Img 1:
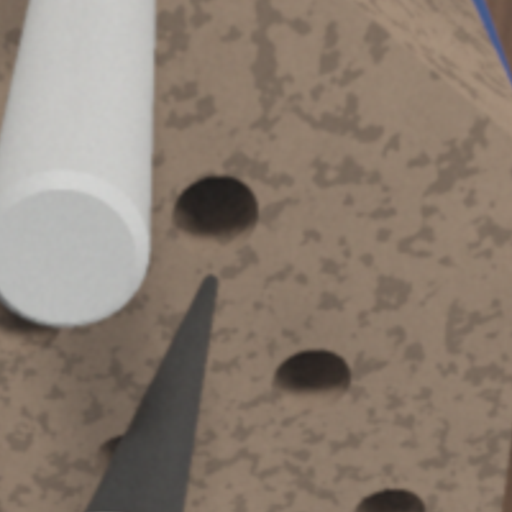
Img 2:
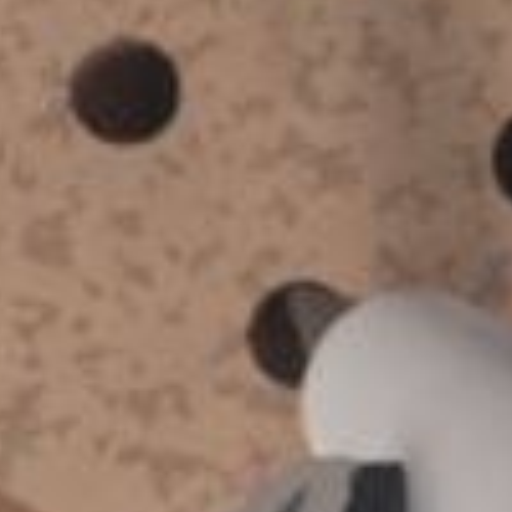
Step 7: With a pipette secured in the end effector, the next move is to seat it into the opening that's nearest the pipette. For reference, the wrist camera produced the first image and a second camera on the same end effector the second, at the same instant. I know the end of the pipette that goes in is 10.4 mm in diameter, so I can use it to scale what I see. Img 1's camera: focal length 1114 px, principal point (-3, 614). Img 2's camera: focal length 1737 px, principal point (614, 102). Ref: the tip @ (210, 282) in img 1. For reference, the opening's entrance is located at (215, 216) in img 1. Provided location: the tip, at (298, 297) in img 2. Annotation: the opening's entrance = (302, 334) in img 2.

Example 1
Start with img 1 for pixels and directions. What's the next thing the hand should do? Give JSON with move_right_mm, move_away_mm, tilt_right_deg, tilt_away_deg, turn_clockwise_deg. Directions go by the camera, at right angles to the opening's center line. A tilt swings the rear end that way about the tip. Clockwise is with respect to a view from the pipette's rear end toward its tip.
{"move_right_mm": 0.9, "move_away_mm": -4.3, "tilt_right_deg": 10, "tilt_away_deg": 4, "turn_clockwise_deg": 0}

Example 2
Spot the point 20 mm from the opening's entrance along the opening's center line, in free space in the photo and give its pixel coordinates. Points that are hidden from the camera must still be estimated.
(219, 303)

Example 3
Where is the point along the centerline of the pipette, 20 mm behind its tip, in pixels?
(183, 367)

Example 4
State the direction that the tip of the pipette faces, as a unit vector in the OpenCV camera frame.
[0.29, -0.69, 0.67]

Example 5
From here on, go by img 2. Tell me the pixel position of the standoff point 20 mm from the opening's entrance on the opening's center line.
(290, 357)

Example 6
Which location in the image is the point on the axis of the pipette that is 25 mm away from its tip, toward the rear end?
(339, 333)

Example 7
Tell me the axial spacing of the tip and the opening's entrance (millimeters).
8.4 mm

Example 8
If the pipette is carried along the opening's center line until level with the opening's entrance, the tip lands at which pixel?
(303, 291)

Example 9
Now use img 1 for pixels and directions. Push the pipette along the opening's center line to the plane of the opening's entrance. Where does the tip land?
(209, 247)
